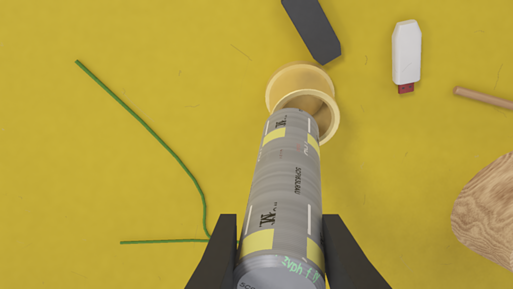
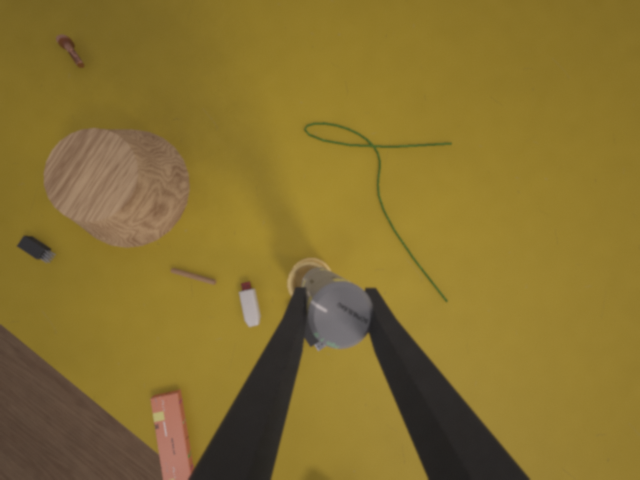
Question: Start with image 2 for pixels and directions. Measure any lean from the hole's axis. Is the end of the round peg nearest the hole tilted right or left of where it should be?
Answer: left
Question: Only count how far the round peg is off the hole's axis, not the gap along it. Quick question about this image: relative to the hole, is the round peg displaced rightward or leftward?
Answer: It's displaced rightward.
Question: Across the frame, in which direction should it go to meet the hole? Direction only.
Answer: left
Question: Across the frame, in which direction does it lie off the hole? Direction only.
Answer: right
